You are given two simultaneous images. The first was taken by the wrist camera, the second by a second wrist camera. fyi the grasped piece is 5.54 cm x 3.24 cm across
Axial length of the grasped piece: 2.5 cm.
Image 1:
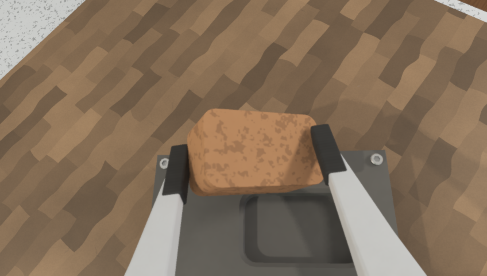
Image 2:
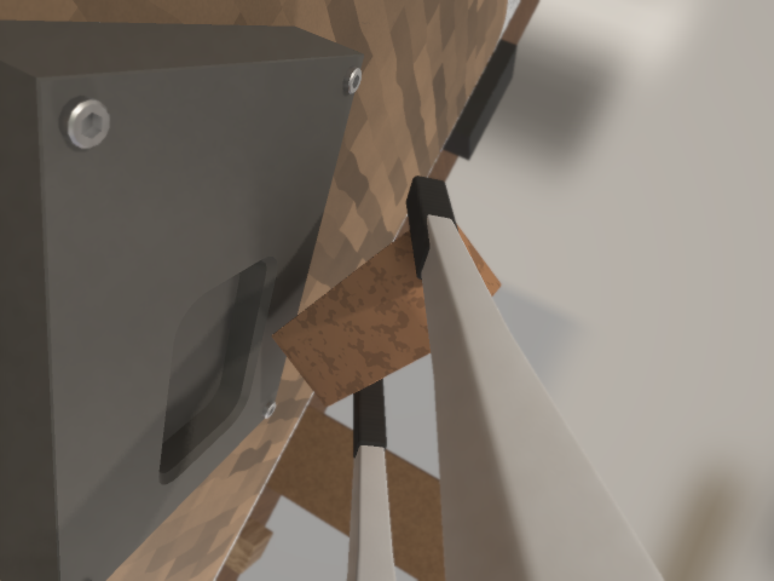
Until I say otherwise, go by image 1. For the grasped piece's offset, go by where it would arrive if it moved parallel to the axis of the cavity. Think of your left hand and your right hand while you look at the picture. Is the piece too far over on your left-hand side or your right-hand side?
It's too far over on the left-hand side.

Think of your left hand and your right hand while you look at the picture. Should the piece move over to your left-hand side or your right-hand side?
It should move over to the right-hand side.

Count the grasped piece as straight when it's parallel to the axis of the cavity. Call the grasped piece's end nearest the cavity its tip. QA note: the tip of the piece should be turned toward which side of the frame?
Right

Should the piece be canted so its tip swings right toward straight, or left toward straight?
Right

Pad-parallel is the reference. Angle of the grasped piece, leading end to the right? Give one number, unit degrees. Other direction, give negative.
-29

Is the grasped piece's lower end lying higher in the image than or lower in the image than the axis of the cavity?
higher

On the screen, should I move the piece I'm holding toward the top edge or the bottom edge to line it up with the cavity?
bottom

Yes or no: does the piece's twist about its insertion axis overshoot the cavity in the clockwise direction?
No

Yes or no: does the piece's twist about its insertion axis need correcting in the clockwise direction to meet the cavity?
Yes

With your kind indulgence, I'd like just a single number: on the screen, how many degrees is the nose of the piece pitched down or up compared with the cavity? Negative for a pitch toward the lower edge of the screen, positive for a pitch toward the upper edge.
+3°

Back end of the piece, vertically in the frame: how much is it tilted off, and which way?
3°, down
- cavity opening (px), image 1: (299, 226)
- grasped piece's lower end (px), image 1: (243, 161)
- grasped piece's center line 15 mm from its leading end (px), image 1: (257, 153)
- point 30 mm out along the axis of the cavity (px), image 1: (303, 218)
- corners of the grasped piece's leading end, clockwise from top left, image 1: (186, 127), (287, 131), (295, 191), (189, 196)
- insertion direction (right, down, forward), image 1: [0.11, 0.36, 0.93]
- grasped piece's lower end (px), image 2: (353, 273)
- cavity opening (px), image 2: (219, 372)
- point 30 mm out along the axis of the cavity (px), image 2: (318, 430)
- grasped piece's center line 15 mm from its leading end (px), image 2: (386, 318)
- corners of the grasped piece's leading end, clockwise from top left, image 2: (264, 341), (387, 245), (450, 200), (331, 292)
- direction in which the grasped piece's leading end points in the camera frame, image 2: [-0.60, -0.80, -0.04]
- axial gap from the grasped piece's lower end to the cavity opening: 17.0 mm
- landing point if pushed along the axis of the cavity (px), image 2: (300, 246)
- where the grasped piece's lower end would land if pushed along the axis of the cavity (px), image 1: (247, 170)

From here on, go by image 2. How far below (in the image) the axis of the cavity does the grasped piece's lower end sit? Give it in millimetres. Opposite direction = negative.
-39.1

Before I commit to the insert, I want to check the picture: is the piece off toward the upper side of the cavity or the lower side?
It's off toward the upper side in the picture.

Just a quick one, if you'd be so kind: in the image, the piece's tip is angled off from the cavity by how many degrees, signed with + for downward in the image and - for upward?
-24°

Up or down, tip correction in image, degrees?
Down 24°
